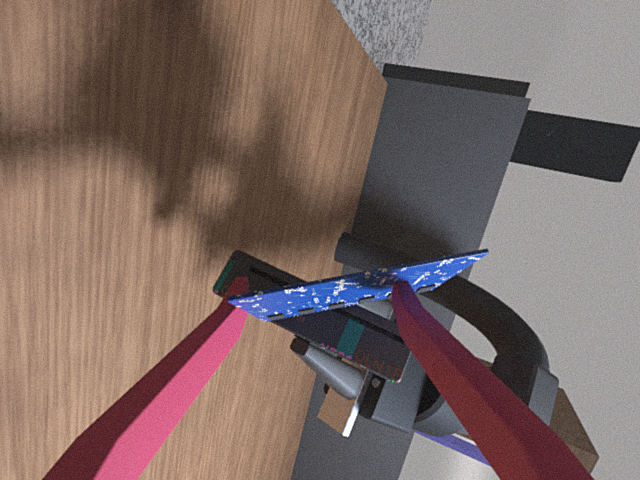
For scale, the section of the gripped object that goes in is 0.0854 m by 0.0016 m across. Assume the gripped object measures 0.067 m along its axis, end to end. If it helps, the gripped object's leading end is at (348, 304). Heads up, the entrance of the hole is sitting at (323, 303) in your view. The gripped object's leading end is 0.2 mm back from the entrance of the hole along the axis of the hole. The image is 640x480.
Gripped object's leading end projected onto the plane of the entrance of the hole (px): (348, 304)

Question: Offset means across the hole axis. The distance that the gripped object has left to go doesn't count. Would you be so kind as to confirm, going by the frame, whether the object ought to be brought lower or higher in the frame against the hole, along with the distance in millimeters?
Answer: Higher, 1 mm
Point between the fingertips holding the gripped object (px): (320, 290)
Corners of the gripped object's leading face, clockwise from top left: (268, 318), (426, 288), (427, 291), (269, 321)
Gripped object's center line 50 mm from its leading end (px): (355, 285)

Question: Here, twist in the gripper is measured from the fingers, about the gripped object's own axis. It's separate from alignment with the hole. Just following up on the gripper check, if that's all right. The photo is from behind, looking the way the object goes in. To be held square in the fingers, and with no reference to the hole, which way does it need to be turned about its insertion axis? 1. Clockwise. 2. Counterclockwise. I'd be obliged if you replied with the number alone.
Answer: 1

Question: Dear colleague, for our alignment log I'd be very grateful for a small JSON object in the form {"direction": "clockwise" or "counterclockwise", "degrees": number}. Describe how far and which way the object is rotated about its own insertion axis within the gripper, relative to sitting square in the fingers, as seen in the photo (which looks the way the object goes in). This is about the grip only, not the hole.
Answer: {"direction": "counterclockwise", "degrees": 10}

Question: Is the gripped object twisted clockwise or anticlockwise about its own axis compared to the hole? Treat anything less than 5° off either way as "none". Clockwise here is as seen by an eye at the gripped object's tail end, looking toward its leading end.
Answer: Anticlockwise

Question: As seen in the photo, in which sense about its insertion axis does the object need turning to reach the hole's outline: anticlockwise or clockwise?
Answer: clockwise
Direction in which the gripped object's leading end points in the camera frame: [0.02, 0.32, 0.95]

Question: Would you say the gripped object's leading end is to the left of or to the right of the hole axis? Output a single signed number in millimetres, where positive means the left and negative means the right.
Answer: -12

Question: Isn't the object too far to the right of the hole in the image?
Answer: Yes
